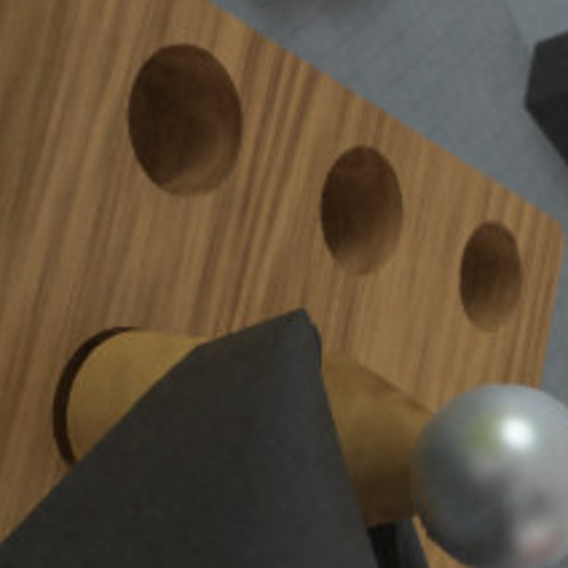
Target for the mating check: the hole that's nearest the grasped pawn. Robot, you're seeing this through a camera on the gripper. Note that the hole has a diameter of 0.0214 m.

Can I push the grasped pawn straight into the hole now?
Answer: Yes. It's lined up and straight, so guide it straight in.
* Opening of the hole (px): (119,406)
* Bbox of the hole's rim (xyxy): [52, 327, 179, 487]
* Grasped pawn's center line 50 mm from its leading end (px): (441,466)
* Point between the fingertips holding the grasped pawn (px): (304,421)
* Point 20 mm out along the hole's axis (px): (223,426)
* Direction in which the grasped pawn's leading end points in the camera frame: [-0.74, -0.04, 0.67]
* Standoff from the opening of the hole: 2.1 mm
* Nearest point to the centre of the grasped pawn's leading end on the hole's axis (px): (129,408)
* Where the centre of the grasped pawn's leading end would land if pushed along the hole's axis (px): (119,406)
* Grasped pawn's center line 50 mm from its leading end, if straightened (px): (441,466)
